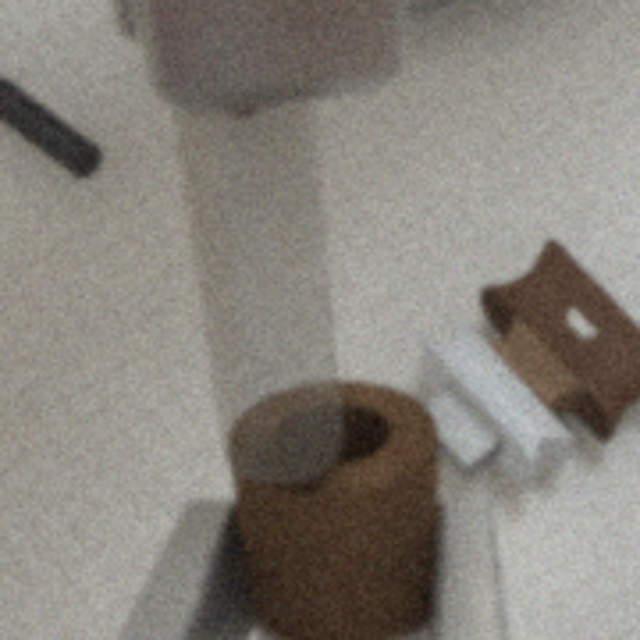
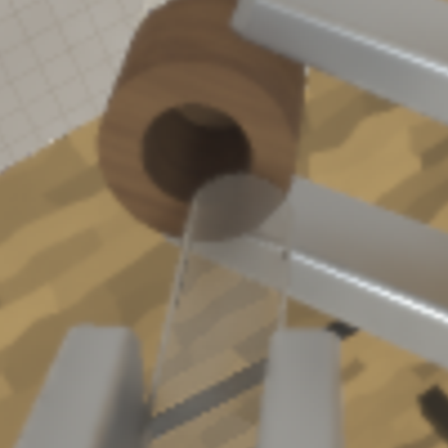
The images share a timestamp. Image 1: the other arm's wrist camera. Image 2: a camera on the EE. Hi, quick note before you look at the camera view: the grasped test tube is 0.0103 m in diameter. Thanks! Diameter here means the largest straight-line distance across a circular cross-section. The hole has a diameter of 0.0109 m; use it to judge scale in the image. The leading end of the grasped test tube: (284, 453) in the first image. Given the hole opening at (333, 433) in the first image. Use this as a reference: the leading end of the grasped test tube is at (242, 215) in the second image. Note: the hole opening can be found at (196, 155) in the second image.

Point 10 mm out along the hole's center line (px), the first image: (324, 336)
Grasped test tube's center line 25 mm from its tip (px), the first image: (252, 176)
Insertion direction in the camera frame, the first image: [0.00, 0.80, 0.60]
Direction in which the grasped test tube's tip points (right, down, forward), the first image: [0.00, 0.80, 0.61]
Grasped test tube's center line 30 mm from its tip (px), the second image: (214, 391)
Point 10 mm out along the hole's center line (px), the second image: (184, 204)
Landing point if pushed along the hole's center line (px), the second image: (244, 206)
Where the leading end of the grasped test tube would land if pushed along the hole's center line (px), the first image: (286, 471)
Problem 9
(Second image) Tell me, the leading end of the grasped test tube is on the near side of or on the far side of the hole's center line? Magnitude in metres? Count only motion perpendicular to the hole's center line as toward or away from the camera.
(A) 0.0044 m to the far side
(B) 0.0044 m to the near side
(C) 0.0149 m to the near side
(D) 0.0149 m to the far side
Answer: A
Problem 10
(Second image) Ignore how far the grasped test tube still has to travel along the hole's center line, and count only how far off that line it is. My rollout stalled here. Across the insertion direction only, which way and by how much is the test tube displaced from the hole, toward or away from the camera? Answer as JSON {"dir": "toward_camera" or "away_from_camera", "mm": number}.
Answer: {"dir": "away_from_camera", "mm": 4.4}
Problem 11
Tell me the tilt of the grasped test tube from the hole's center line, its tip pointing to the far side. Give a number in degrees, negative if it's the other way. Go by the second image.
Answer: 0
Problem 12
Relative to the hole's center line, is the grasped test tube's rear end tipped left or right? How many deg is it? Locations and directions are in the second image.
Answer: 0 deg
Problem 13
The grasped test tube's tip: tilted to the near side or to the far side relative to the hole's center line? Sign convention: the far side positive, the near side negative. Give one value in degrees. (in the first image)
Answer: 0
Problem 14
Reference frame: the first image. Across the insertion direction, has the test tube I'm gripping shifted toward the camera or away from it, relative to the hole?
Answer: It has shifted toward the camera.
